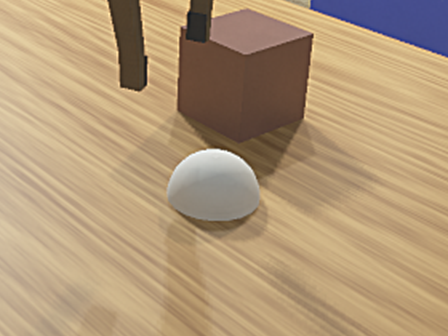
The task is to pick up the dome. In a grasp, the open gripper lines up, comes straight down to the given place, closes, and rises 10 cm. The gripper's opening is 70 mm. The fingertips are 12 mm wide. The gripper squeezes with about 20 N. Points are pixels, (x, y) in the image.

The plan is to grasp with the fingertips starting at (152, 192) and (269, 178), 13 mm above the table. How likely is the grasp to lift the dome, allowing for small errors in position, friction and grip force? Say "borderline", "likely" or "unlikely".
borderline
